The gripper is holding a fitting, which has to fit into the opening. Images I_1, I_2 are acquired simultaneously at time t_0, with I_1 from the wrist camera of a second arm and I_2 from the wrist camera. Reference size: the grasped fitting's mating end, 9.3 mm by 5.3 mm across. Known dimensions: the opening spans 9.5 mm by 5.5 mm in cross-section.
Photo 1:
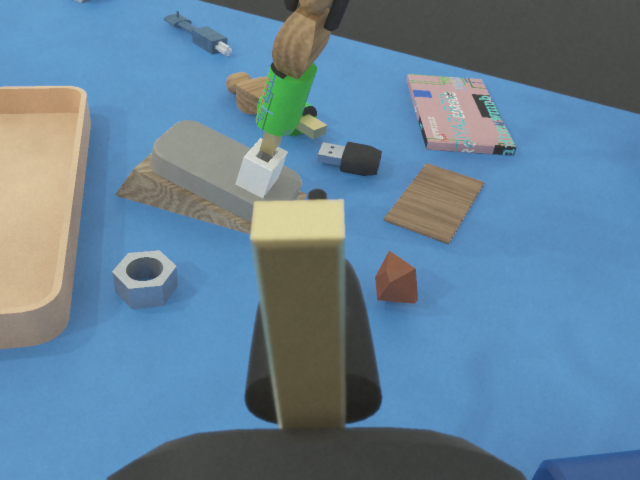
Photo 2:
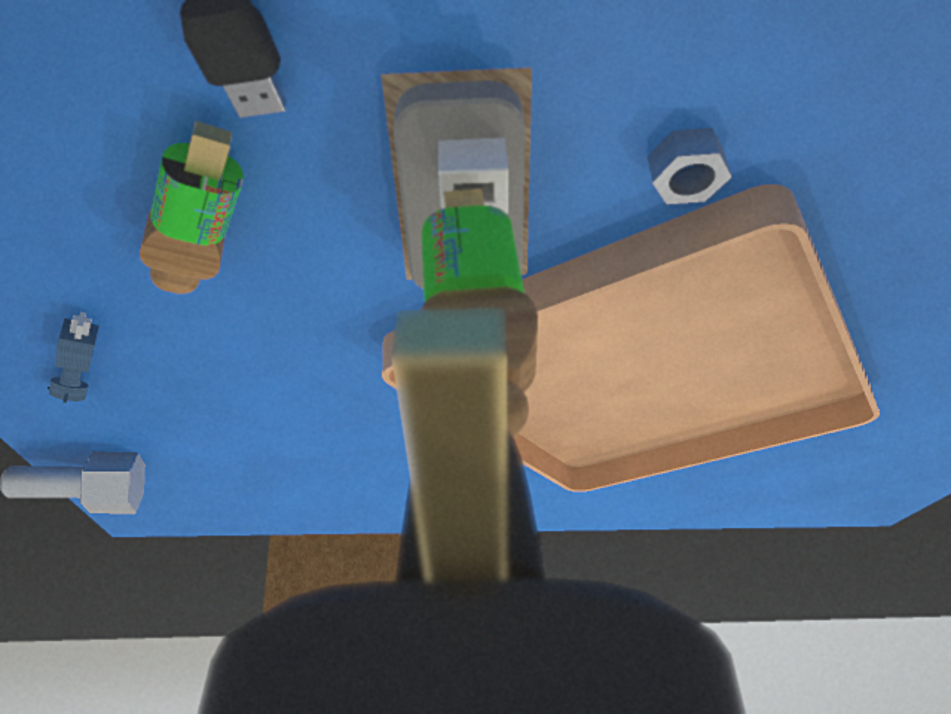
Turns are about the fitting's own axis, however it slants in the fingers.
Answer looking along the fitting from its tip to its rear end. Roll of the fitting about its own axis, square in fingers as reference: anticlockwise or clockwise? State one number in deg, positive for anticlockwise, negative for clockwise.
0
